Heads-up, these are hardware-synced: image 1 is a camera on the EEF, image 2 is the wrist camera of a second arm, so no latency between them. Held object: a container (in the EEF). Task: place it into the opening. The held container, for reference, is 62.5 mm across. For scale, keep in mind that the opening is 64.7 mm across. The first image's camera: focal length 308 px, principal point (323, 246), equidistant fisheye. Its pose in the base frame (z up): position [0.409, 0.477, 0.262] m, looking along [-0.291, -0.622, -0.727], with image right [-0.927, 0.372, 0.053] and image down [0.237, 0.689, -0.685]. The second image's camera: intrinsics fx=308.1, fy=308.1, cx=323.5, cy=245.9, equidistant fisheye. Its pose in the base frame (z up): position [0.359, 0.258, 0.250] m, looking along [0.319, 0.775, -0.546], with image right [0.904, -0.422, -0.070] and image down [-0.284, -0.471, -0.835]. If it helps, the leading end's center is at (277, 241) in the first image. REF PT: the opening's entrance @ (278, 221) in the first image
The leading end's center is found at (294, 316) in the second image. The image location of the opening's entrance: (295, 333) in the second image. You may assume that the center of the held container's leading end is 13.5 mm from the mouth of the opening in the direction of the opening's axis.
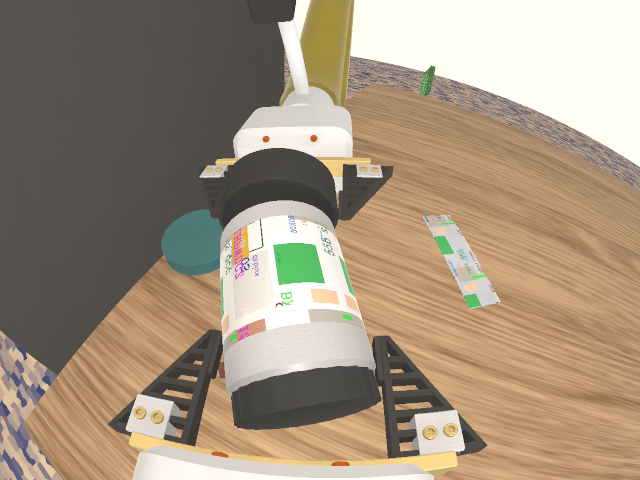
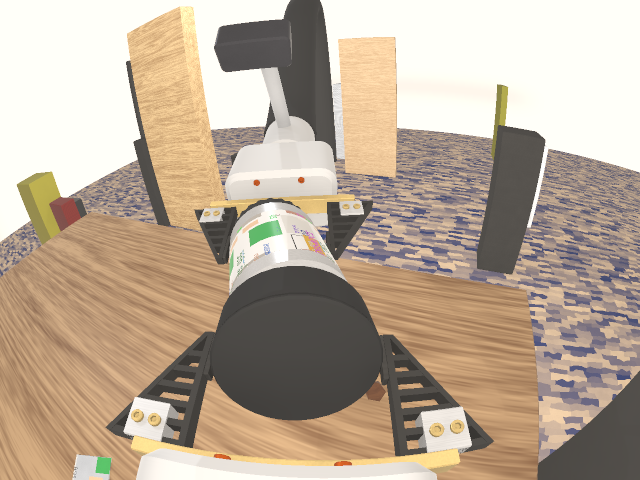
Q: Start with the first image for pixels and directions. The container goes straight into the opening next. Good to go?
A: No. Tilt the container's back end 7° left and 7° farther from the camera, pivoting on its leading end. Then slide it straight in.
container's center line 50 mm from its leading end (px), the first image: (291, 324)
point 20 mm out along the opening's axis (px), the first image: (277, 251)
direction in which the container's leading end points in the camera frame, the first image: [-0.21, -0.76, 0.61]
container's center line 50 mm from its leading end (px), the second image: (279, 265)
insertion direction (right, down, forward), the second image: [0.11, 0.37, -0.92]
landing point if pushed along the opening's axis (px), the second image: (295, 333)
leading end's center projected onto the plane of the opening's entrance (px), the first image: (278, 221)
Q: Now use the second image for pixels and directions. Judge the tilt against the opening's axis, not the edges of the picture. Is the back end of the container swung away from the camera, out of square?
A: No
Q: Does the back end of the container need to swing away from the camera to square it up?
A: Yes
